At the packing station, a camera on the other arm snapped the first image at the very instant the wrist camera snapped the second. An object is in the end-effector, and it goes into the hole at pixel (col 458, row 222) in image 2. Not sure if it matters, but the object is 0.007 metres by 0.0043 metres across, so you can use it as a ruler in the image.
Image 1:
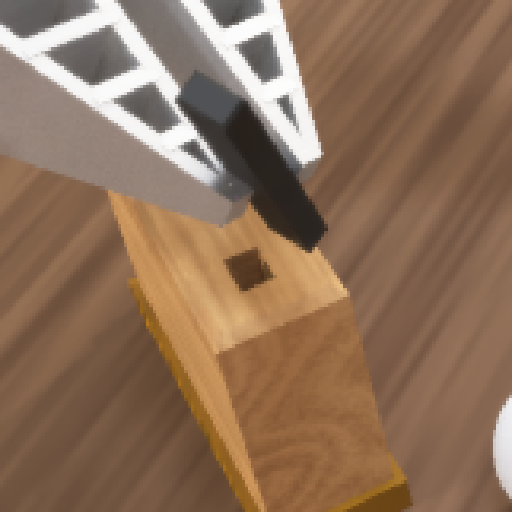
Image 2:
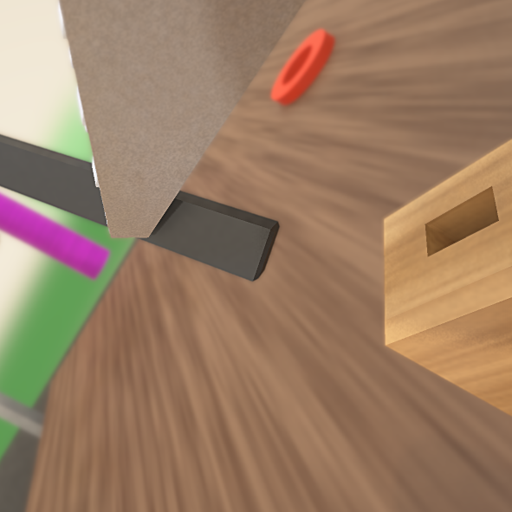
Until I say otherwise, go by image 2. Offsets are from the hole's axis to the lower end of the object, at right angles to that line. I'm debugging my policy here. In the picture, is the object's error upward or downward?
Downward

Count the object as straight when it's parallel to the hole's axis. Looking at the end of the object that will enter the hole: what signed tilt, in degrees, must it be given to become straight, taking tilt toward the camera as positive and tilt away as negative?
-28°

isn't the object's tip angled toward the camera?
yes

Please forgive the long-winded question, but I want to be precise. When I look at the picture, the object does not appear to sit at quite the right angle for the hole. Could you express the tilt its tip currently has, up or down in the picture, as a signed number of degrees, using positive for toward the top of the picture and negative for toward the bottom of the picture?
+14°

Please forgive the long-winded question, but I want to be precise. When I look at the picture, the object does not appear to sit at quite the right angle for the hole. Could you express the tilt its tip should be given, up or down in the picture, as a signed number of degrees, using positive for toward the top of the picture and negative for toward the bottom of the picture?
-14°

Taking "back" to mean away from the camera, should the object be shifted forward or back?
forward

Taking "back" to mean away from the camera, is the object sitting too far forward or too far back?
too far back

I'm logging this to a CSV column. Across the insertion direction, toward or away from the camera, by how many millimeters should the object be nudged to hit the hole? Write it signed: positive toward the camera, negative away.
3.0
